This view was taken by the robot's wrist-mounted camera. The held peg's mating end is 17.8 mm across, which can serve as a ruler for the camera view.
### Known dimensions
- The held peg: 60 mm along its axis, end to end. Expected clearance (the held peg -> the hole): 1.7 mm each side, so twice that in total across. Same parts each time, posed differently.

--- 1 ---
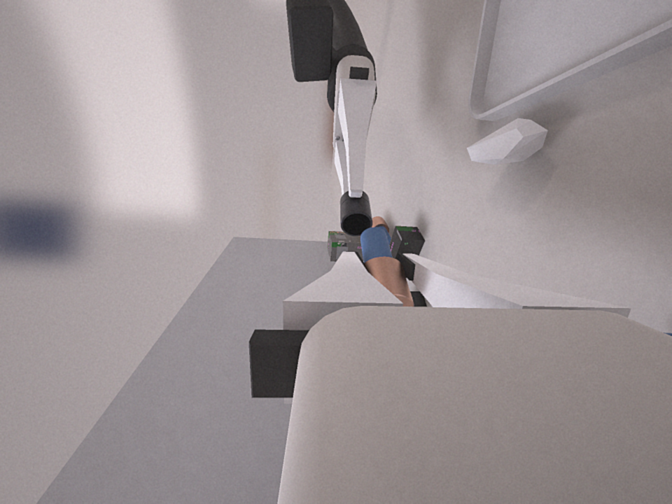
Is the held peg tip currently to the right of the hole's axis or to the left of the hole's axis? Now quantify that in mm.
11 mm right
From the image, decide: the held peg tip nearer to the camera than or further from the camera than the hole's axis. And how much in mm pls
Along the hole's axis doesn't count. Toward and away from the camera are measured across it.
3 mm nearer
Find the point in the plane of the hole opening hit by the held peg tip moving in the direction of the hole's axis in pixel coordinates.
[370, 219]

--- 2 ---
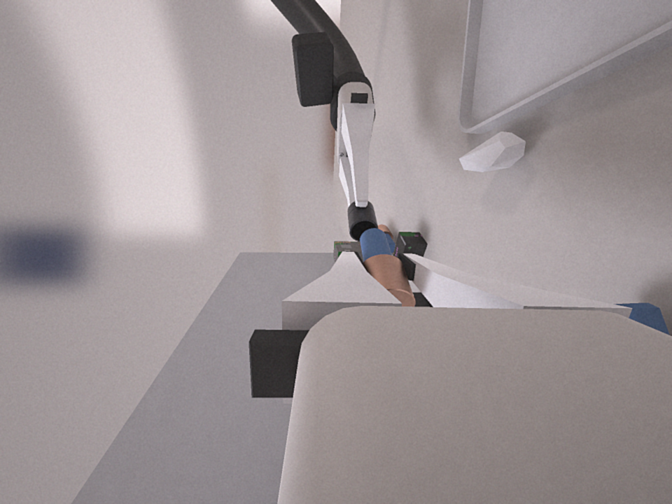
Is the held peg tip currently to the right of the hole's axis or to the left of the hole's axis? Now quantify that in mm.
6 mm right
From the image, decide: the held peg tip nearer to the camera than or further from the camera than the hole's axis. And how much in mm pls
18 mm nearer
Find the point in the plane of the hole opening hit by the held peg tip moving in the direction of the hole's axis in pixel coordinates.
[367, 212]

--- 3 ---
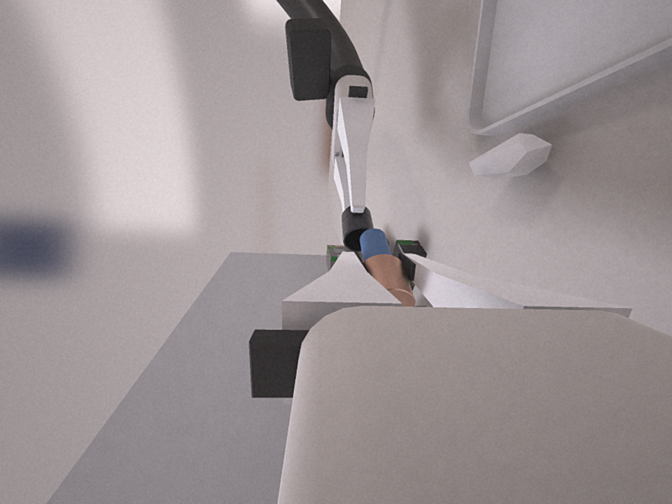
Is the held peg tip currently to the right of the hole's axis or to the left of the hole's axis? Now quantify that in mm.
9 mm right
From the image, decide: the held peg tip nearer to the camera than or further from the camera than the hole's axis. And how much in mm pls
7 mm nearer
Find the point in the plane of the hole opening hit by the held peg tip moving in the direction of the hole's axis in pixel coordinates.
[371, 230]

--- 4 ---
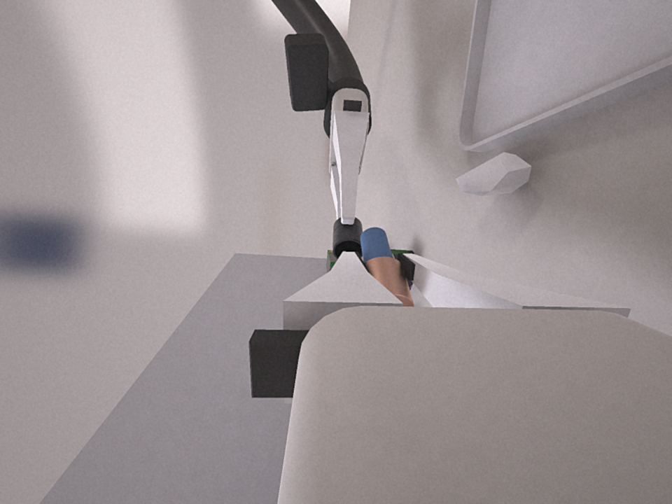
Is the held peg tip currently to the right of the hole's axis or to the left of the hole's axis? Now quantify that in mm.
18 mm right
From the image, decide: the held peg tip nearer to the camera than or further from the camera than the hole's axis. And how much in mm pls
16 mm nearer
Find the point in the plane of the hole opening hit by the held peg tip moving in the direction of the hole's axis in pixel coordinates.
[372, 231]

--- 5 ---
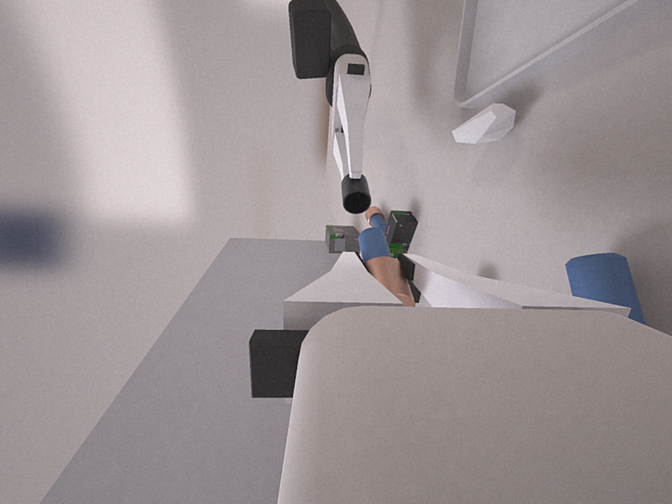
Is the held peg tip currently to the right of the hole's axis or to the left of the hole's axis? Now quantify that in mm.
6 mm right
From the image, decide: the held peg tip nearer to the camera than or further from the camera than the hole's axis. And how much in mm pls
6 mm nearer
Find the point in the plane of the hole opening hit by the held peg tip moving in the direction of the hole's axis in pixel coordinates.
[363, 195]

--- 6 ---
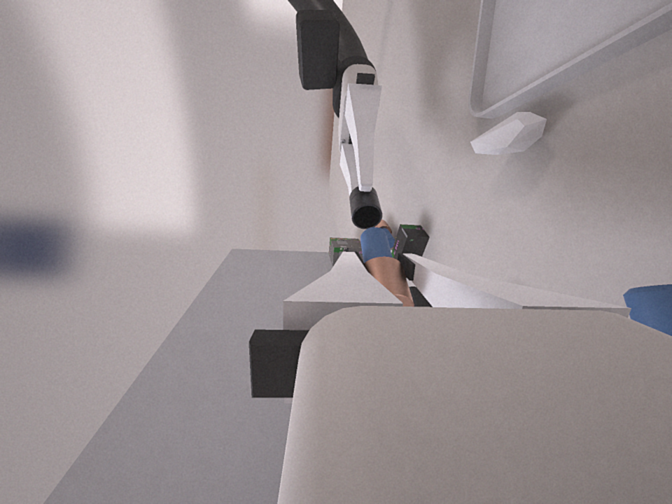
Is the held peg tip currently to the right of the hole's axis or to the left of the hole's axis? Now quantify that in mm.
2 mm right
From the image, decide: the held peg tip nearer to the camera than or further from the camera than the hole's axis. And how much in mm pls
5 mm nearer
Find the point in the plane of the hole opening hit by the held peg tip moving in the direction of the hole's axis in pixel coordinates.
[368, 211]

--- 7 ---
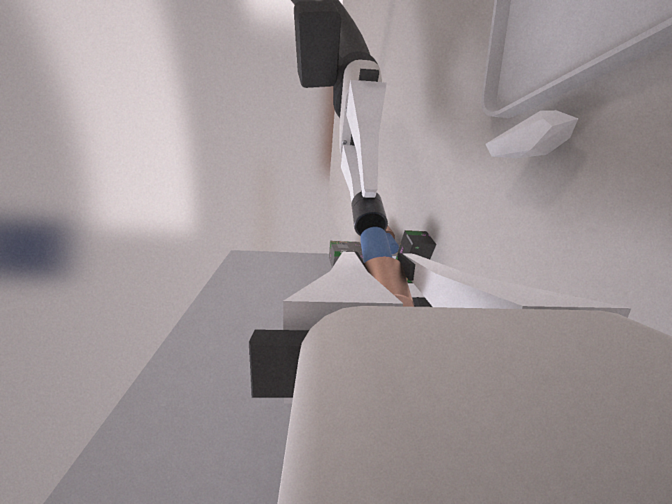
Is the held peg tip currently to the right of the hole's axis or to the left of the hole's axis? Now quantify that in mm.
0 mm
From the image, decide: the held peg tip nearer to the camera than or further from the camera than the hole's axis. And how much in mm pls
0 mm
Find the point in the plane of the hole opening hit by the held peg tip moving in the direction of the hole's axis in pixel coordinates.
[371, 225]
